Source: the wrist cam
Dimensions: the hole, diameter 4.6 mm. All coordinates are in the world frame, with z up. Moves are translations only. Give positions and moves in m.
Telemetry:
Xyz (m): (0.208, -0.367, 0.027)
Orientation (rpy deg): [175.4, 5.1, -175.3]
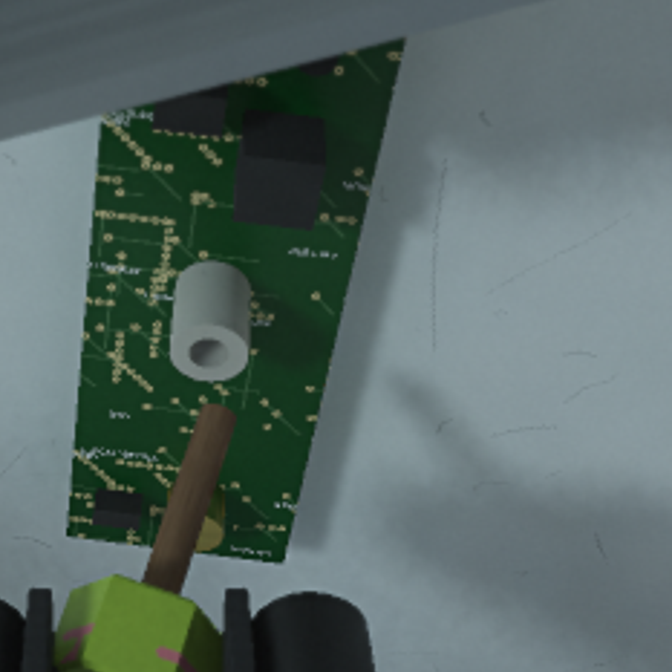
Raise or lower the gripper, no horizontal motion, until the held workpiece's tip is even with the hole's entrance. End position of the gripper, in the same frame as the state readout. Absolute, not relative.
(0.208, -0.367, 0.019)

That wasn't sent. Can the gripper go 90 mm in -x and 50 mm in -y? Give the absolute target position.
(0.118, -0.417, 0.027)
